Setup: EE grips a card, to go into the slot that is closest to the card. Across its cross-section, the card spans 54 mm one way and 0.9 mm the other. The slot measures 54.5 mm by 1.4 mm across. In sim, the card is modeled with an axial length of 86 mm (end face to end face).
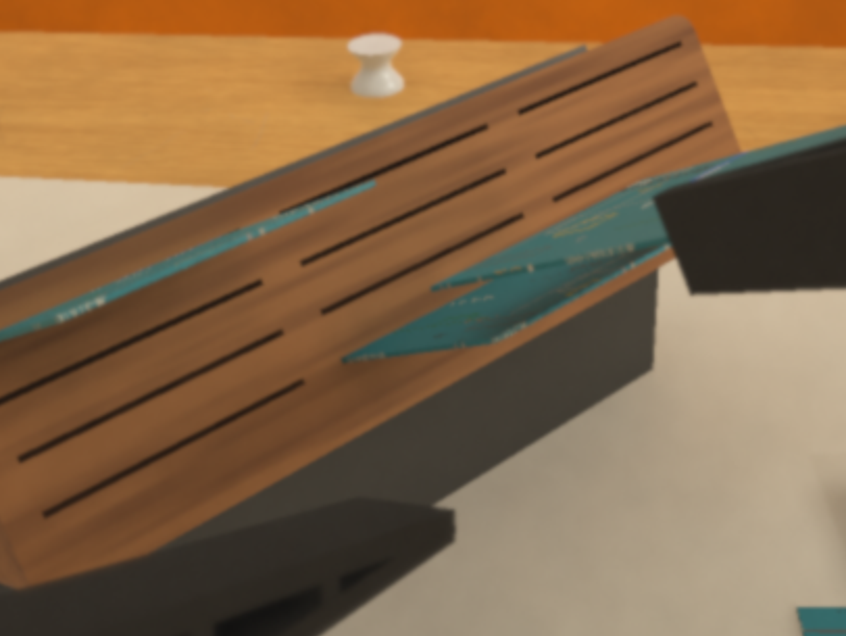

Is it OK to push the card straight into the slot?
Yes. It's lined up and straight, so push it straight in.
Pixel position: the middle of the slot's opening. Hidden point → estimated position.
(427, 261)
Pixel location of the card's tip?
(544, 232)
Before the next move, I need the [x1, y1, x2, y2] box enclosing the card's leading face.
[435, 181, 640, 288]
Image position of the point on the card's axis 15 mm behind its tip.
(598, 219)
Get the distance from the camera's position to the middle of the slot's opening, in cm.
26.3 cm
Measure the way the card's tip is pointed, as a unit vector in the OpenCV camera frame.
[-0.52, 0.13, 0.84]
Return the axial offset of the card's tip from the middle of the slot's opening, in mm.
39.2
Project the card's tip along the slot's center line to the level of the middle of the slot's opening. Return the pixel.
(427, 260)
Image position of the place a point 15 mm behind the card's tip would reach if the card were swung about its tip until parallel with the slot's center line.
(597, 219)
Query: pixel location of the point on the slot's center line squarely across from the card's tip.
(544, 233)
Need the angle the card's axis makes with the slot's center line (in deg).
0
